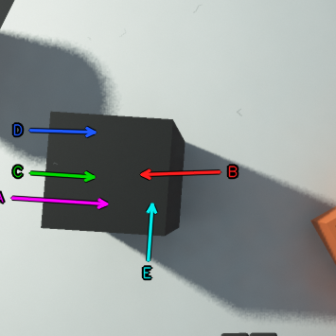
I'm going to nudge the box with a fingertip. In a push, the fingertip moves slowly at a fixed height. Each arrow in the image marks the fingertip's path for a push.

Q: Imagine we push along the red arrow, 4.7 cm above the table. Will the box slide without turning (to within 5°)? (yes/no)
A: yes

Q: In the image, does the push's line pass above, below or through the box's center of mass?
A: Through it

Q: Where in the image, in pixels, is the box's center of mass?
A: (124, 178)

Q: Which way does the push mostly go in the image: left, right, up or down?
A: left

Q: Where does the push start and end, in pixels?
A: From (219, 172) to (142, 174)
